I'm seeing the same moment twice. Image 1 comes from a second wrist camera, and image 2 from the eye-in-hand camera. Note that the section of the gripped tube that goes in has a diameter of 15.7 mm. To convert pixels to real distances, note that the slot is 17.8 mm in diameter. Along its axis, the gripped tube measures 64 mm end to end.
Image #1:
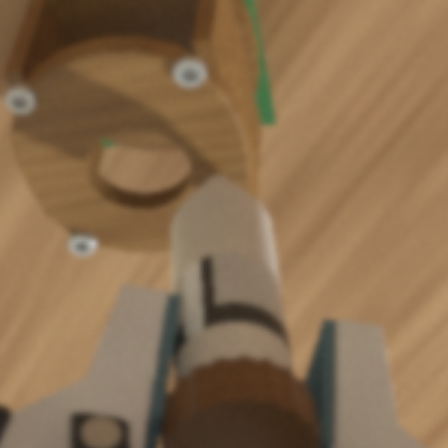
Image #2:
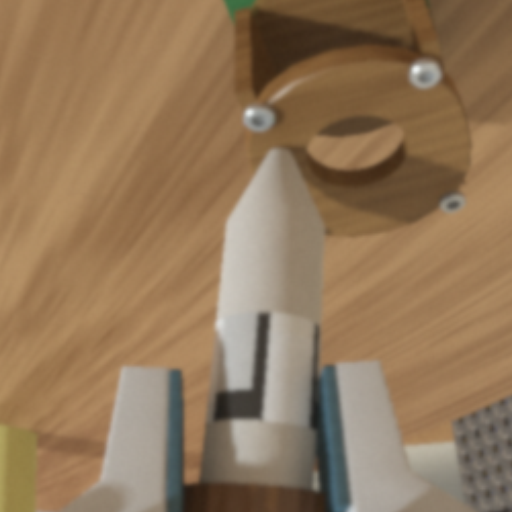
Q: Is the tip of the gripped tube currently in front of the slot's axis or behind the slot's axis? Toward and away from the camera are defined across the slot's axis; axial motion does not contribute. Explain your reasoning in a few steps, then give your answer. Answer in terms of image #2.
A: Image #2: tip at (280, 154), slot at (357, 153)
Image #1: tip at (217, 185), slot at (138, 170)
Let g be the gap along the axis, d the offset away from image #2's camera, and s the offset to the right in image #2
s ≈ -13.2 mm
In image #2 it looks -2.0 mm out along the axis: 0.73 g + 0.69 d + 0.05 s = -2.0
In image #1 it looks 0.2 mm out along the axis: 0.67 g - 0.72 d + 0.16 s = 0.2
Solving: g = 0.6 mm, d = -2.6 mm
Answer: in front

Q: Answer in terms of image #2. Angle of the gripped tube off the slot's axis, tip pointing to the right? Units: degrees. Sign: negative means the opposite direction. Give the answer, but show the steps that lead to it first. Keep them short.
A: Tip at (280, 154)
50 mm back along its center line: (259, 449)
If it were straight, that would be at (293, 429)
The difference has a component of 42.0 px to the left
At about 7.5 px/mm, that's 42.0 / 7.5 = 5.6 mm
Its tail end leans asin(5.6 / 50) = 6° that way, so its tip points to the right
Answer: 6

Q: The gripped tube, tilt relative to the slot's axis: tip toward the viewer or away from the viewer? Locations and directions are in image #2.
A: toward
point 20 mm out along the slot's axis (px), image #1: (123, 257)
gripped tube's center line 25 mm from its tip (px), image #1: (224, 271)
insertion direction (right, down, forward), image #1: [-0.02, -0.80, 0.60]
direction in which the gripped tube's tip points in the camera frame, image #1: [-0.15, -0.66, 0.74]
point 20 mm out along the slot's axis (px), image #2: (372, 244)
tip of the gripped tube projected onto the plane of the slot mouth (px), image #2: (279, 151)
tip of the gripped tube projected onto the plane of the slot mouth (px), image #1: (217, 182)
